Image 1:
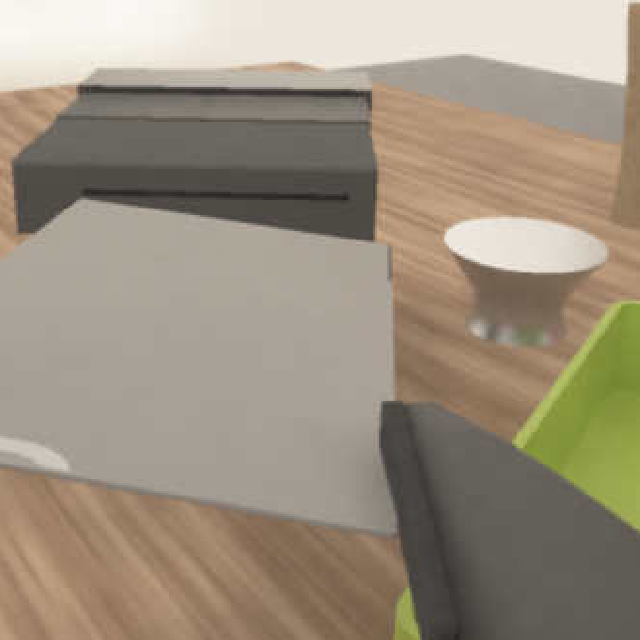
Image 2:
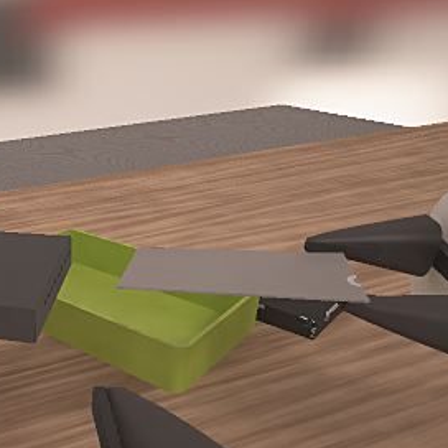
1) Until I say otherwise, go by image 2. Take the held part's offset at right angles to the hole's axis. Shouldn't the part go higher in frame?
No

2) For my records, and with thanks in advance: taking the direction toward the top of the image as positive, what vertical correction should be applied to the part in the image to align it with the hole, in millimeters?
-6.8 mm

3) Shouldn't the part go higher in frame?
No

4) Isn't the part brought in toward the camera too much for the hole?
No

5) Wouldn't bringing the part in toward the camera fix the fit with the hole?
Yes

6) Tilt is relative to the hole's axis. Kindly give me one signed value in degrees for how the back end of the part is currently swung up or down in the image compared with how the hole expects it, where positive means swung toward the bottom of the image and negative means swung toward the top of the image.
-2°

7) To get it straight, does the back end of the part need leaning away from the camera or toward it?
Away from the camera
